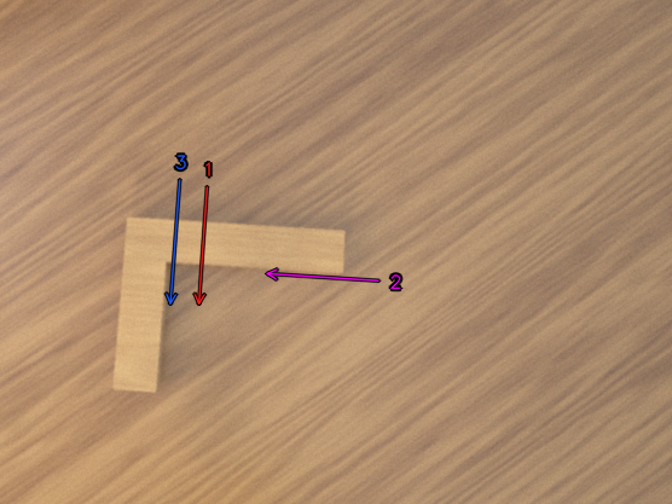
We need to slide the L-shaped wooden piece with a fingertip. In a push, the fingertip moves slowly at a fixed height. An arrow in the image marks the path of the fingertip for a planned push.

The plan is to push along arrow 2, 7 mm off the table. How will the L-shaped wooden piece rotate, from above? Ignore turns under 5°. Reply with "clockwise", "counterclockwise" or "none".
none
